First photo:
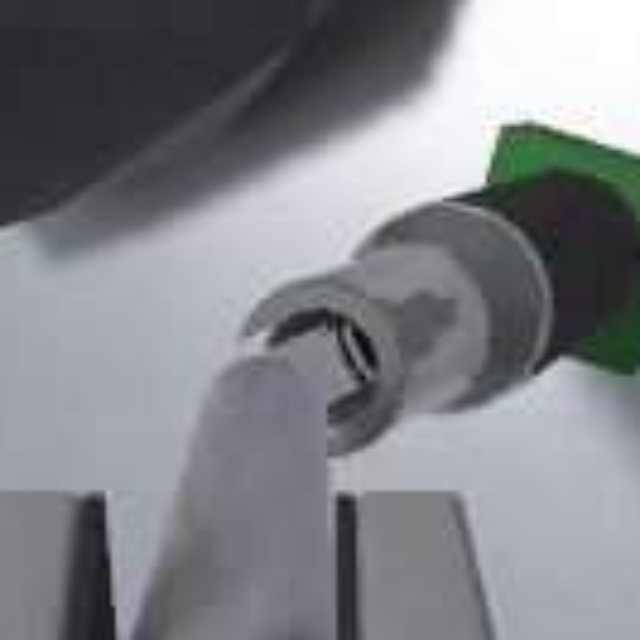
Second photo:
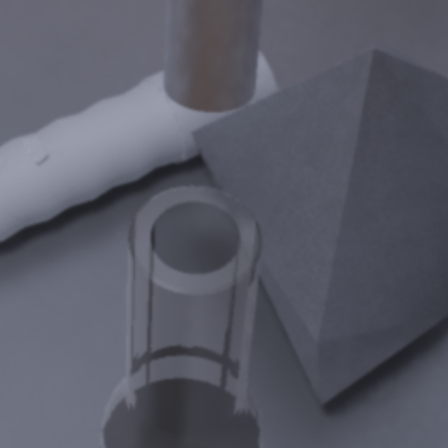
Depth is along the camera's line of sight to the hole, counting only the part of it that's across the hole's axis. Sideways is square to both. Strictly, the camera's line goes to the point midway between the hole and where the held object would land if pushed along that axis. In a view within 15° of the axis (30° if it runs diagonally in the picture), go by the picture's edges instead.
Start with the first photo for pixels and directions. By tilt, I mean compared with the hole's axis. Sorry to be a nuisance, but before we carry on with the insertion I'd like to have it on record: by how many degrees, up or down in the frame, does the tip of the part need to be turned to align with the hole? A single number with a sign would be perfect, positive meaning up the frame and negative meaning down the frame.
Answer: -8°
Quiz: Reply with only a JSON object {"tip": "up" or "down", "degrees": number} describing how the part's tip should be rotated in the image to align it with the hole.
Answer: {"tip": "down", "degrees": 8}
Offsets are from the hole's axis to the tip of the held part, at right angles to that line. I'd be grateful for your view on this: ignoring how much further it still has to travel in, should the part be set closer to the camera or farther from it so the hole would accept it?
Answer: farther
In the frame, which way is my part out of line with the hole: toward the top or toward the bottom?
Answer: bottom
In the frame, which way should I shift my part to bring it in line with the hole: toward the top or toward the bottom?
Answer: top
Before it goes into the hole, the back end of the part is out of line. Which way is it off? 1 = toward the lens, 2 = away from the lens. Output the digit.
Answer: 1
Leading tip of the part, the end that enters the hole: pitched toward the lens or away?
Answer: Away
